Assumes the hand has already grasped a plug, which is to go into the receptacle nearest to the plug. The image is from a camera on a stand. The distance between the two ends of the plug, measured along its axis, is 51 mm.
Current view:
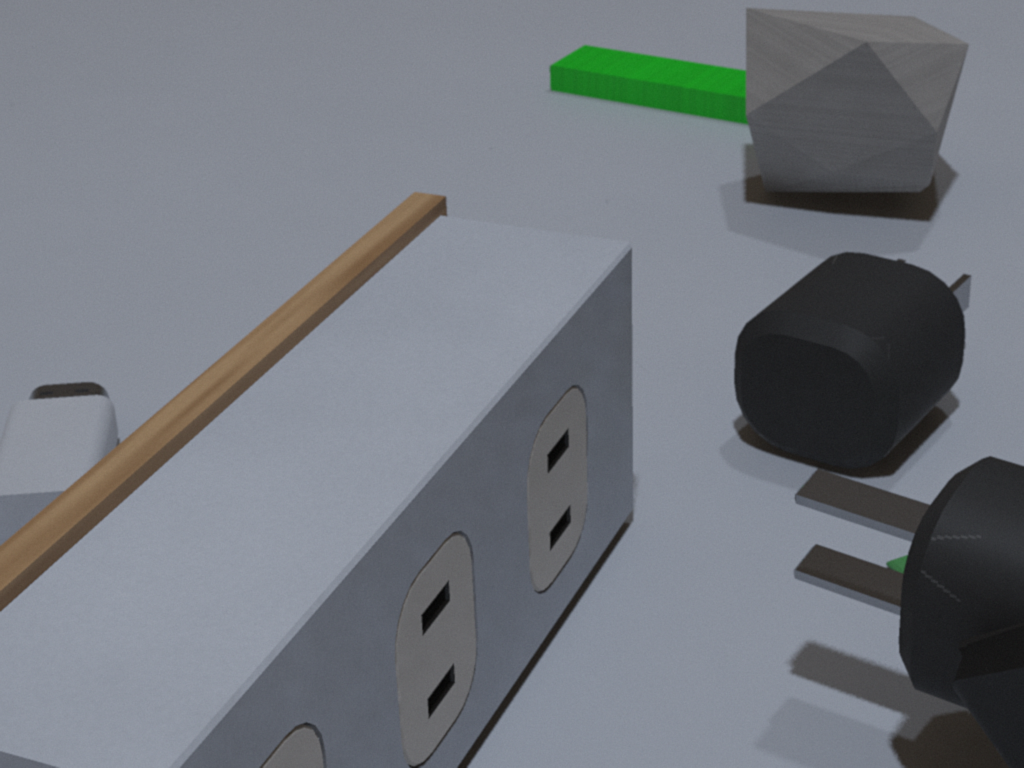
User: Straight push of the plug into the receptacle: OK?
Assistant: No. Tilt the plug's rear end 7° up in the image and 8° farther from the camera, pivoting on its leading end. Roll it 6° clockwise, as seen from its rear end. Shift the plug 1.8 mm down in the image and 2.6 mm farther from the camera. Then push it straight in.
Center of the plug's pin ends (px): (803, 523)
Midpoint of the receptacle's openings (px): (559, 489)
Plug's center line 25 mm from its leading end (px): (982, 583)
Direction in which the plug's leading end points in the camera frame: [-0.83, -0.27, 0.50]
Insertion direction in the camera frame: [-0.92, -0.16, 0.36]
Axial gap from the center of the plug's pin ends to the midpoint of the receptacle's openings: 35.6 mm
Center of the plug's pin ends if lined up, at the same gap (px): (805, 537)
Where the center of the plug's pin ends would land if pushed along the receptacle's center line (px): (555, 475)
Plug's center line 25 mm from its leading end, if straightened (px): (993, 559)
